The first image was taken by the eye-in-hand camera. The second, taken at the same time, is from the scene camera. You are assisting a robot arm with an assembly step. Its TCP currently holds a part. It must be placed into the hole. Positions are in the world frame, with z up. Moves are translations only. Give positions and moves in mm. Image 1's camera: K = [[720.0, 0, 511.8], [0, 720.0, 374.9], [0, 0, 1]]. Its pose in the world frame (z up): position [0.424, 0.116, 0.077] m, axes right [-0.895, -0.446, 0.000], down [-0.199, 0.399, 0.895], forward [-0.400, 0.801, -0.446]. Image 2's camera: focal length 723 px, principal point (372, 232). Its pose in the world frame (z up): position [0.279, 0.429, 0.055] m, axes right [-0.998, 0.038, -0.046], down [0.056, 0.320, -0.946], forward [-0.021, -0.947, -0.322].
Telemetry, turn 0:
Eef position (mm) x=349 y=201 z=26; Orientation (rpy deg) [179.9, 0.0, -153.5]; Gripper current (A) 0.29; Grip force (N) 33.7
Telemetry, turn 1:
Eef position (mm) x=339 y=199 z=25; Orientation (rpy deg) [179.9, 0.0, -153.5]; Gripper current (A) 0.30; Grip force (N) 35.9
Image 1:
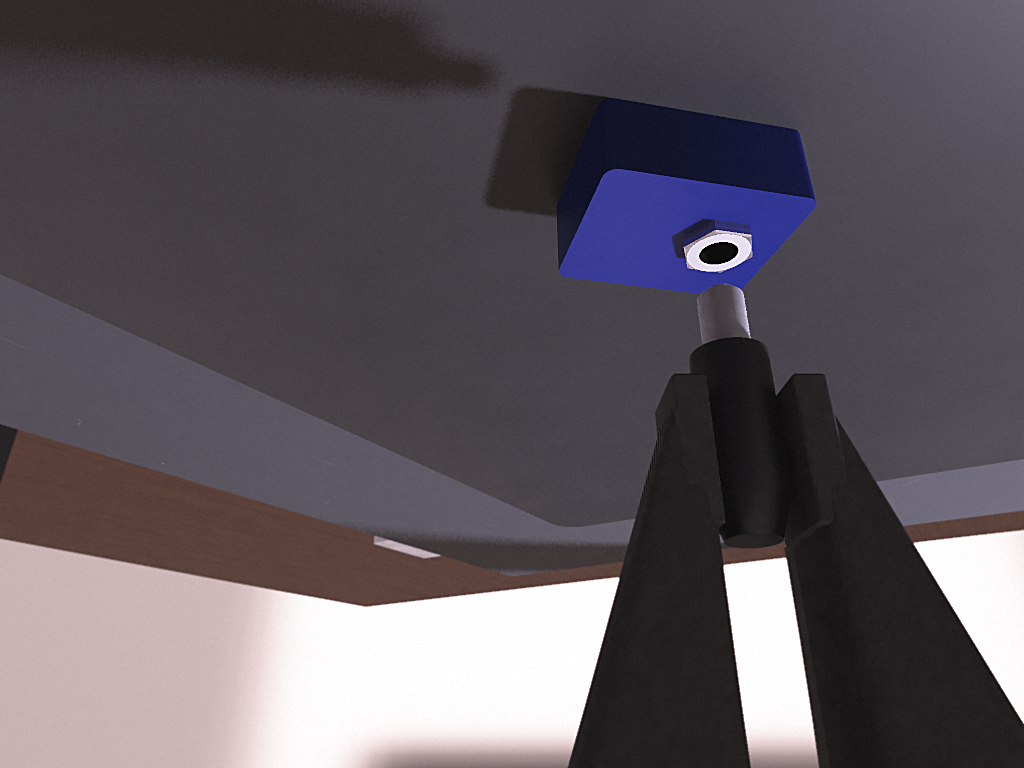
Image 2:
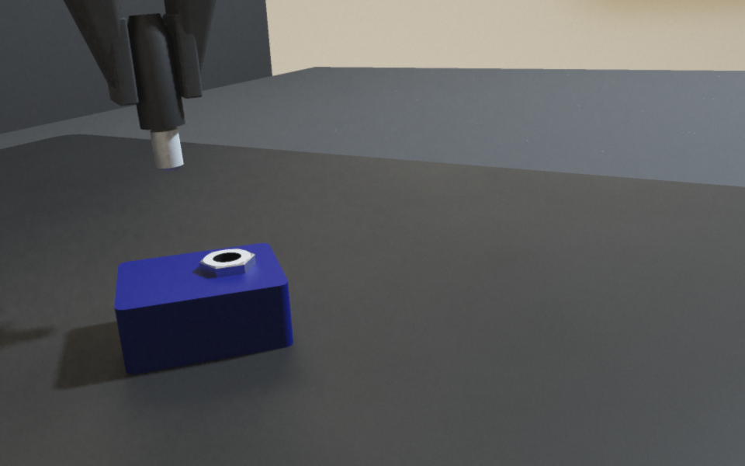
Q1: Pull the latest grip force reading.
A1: 35.9 N

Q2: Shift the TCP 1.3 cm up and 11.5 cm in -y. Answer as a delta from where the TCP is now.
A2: x=0 y=-115 z=13

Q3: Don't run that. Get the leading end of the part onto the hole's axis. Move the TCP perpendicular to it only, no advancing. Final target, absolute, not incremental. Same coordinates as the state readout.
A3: x=321 y=215 z=25
